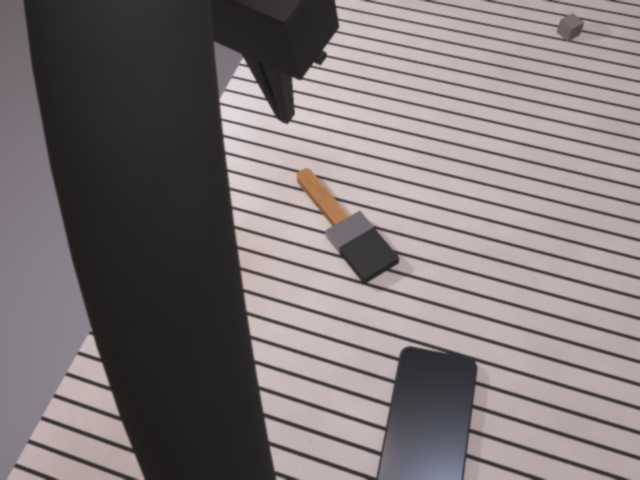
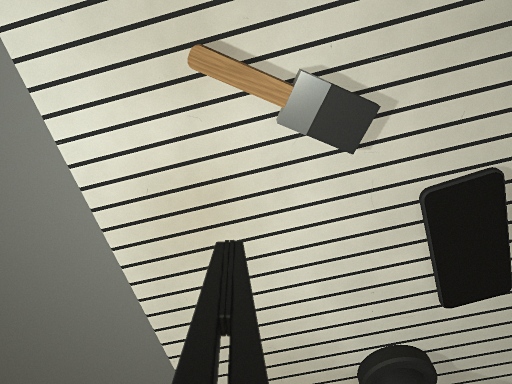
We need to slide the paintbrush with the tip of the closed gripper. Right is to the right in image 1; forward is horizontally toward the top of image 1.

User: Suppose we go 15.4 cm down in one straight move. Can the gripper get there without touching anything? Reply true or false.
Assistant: true
